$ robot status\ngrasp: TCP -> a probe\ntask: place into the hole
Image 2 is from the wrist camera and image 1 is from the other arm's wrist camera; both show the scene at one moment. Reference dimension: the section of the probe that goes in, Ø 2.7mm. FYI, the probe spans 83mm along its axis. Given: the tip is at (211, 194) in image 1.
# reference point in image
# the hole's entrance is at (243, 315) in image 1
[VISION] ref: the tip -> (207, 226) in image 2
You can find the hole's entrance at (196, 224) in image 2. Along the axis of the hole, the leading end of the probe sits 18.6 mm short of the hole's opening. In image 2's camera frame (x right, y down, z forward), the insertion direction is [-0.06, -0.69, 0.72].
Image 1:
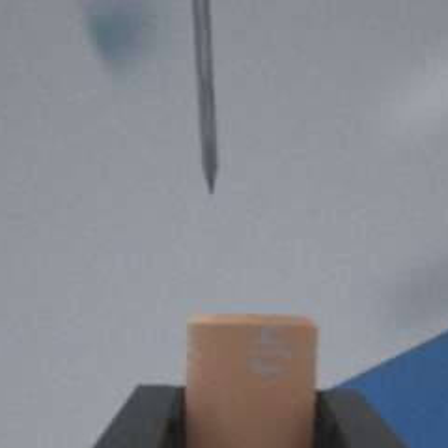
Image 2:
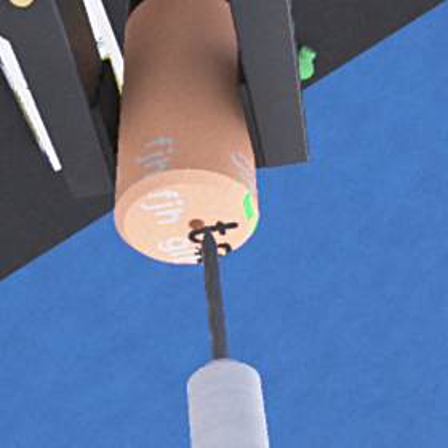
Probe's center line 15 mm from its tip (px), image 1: (205, 91)
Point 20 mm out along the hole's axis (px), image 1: (245, 215)
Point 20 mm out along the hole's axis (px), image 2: (197, 309)
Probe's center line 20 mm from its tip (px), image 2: (217, 322)
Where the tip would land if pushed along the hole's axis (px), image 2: (204, 145)
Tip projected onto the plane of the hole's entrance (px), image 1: (210, 310)
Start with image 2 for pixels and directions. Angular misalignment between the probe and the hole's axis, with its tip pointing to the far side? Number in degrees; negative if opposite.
3
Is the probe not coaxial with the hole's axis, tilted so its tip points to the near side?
No
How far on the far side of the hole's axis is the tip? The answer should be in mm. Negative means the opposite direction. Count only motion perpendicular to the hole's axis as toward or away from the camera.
-22.2
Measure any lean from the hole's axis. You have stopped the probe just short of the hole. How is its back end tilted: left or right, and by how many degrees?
Right, 3°
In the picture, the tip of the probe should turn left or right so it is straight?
right
